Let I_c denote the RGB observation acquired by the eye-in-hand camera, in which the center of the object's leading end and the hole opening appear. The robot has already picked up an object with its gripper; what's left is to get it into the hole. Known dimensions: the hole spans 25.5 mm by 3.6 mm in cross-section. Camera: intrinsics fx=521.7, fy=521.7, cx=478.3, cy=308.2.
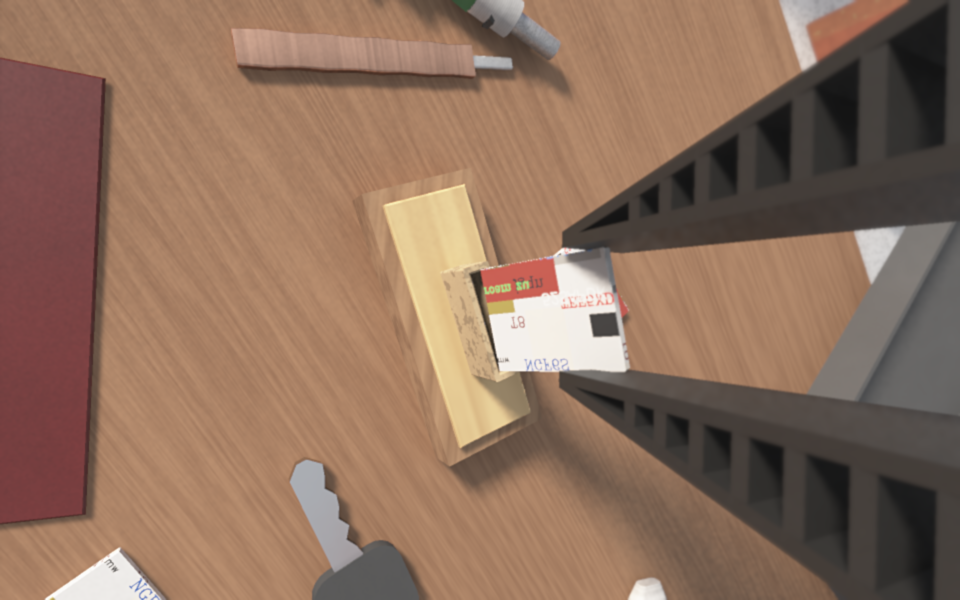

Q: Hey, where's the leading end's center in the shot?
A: (492, 319)
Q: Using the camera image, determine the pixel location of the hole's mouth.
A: (492, 321)
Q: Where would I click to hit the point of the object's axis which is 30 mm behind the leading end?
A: (608, 309)
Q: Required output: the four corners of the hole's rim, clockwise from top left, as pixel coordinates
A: (470, 274), (483, 269), (512, 367), (500, 373)
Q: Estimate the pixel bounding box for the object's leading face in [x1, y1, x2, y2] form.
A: [479, 268, 505, 371]
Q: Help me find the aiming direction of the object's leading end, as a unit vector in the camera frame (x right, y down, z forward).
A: [-0.72, 0.08, 0.69]
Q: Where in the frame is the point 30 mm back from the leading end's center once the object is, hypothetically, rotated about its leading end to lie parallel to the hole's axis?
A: (571, 324)
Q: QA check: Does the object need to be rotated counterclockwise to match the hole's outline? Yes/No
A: Yes
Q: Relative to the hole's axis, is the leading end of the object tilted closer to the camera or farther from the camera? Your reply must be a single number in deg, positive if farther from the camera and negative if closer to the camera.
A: -19
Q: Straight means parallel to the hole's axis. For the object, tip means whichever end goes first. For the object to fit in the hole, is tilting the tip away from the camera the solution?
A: Yes
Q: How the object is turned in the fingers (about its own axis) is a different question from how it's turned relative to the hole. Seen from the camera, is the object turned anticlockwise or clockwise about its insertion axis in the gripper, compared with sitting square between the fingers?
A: Anticlockwise
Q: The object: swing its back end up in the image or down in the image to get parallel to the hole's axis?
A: down
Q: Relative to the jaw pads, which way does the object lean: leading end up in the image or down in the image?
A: down
